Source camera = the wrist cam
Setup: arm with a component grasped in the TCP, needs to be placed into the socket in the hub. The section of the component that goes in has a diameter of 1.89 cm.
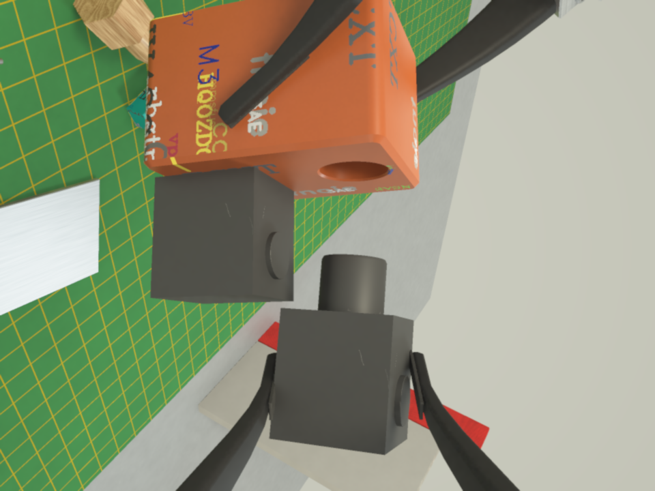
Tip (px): (354, 258)
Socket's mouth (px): (353, 172)
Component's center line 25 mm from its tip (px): (348, 346)
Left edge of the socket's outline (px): (319, 172)
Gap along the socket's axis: 2.3 cm
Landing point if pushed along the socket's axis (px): (353, 180)
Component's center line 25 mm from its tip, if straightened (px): (355, 346)
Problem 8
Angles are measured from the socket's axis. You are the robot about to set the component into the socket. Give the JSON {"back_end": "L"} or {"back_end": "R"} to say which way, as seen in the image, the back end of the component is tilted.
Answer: {"back_end": "L"}
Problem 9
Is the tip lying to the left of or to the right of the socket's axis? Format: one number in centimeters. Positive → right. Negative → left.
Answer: 0.0
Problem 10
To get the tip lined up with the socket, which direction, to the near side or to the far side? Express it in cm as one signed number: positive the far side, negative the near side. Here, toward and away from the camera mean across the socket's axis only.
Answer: -0.9
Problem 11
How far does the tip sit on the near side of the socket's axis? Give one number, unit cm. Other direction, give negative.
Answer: -0.9
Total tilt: 4.8°
